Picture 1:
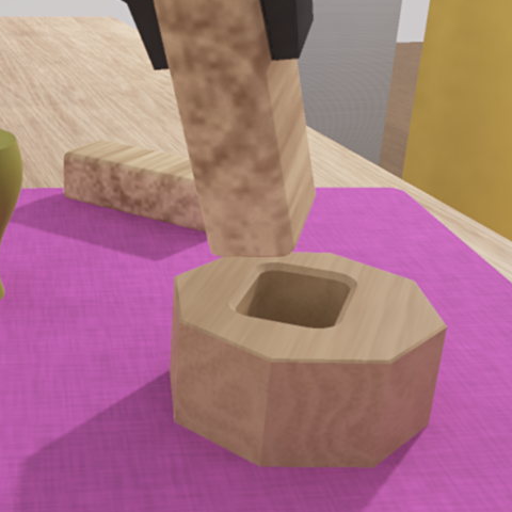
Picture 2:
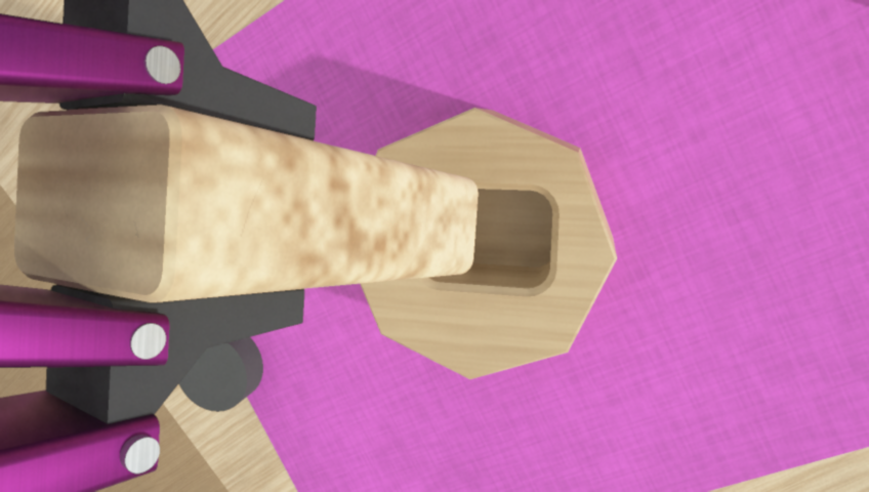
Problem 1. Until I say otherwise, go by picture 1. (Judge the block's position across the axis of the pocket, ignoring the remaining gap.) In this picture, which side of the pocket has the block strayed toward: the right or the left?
It has strayed toward the left.
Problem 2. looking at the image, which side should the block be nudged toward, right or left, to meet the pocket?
right
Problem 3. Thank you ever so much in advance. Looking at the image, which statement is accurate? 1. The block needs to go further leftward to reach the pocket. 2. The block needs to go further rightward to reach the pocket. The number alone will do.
2
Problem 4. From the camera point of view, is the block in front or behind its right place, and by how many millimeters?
In front, 11.2 mm
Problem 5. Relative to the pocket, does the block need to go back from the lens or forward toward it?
Back from the lens, 11.2 mm.
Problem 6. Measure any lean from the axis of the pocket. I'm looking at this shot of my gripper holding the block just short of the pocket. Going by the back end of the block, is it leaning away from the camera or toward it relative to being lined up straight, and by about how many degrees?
Toward the camera, 12°
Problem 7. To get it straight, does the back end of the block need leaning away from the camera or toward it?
Away from the camera
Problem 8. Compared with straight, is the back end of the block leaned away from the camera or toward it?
Toward the camera
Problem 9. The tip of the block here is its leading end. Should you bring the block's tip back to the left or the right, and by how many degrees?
The left, 13°
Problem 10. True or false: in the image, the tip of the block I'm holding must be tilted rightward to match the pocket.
False
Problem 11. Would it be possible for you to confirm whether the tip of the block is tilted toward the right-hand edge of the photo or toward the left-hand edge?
It is tilted toward the right-hand edge.
